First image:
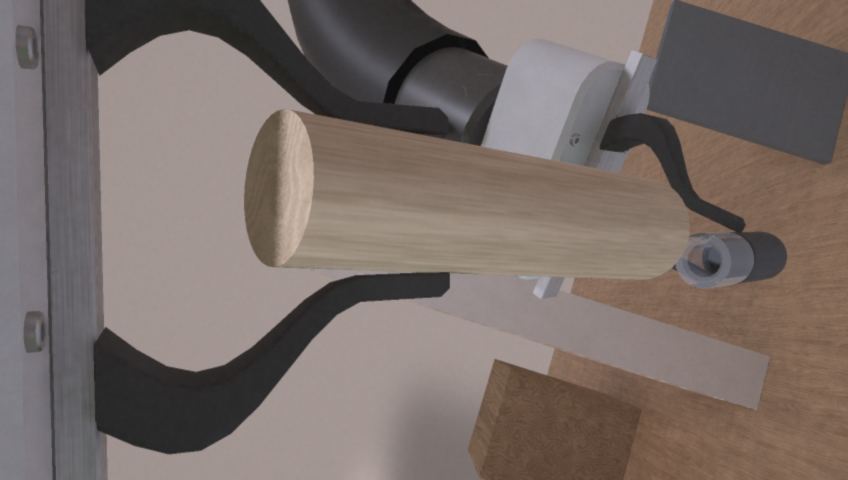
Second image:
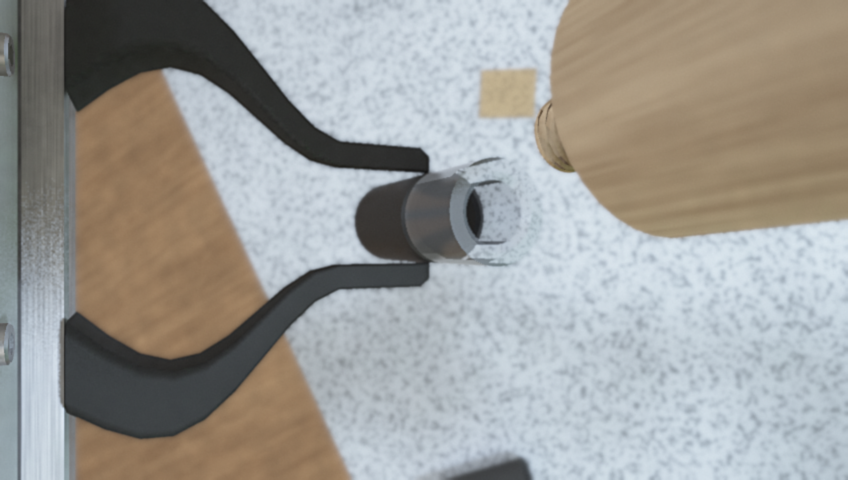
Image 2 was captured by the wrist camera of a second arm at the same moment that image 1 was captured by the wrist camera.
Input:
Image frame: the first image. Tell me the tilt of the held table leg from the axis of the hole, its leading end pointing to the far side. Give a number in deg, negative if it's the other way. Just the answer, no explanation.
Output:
0
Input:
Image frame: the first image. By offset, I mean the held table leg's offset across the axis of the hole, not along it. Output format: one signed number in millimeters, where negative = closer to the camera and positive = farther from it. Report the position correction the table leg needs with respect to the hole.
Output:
0.8
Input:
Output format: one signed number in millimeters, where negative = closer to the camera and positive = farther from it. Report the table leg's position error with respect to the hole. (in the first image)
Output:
-0.8
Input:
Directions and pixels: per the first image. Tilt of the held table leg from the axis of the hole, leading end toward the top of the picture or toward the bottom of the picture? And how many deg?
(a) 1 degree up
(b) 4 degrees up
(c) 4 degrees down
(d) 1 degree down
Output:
c
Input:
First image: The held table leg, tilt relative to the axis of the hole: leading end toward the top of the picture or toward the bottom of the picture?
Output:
down
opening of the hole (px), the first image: (702,260)
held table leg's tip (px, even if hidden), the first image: (668,232)
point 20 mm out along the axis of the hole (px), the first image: (670,263)
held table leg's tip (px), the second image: (564,135)
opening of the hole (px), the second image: (498,211)
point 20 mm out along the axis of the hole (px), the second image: (583,203)
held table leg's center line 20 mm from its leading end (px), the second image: (699,85)
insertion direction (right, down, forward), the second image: [-0.44, 0.00, 0.90]
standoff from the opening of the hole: 21.2 mm
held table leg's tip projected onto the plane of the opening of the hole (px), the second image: (477,158)
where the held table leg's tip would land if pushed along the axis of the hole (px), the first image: (702,231)
